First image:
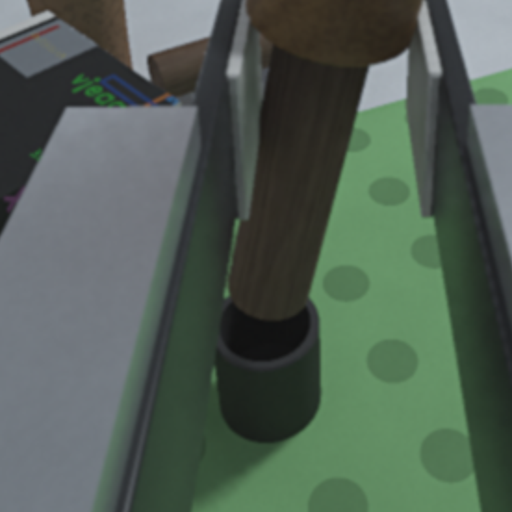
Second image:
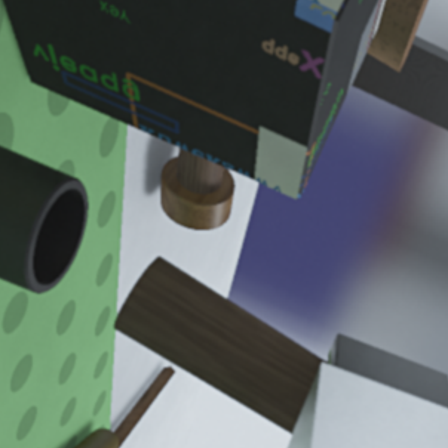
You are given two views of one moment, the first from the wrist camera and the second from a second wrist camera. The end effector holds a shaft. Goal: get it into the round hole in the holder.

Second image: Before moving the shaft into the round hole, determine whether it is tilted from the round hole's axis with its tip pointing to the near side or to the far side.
Near side
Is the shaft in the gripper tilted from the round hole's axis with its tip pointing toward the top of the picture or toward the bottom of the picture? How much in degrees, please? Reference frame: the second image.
Up, 10°
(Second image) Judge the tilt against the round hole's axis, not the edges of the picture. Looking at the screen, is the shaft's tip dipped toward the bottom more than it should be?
No
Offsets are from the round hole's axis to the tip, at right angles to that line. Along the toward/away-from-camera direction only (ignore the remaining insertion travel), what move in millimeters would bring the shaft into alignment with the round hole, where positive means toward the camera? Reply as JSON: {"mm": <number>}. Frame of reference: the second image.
{"mm": -4.4}
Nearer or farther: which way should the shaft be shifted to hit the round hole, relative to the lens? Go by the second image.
Farther
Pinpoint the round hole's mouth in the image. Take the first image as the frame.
(265, 322)
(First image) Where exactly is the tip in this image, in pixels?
(268, 286)
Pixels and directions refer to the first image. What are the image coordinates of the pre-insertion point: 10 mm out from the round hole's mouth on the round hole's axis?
(262, 287)
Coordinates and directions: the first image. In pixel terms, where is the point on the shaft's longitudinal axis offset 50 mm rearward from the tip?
(322, 52)
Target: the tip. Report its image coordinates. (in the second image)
(137, 292)
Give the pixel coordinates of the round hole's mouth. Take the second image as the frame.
(60, 237)
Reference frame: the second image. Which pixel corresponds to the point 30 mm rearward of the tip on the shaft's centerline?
(288, 385)
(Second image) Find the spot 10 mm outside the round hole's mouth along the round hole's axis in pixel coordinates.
(116, 260)
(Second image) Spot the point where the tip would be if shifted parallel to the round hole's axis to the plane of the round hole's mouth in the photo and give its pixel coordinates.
(42, 253)
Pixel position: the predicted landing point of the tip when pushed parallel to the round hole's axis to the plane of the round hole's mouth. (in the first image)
(272, 346)
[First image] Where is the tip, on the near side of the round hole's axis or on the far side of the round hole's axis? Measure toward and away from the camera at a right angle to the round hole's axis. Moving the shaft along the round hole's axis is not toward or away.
Near side
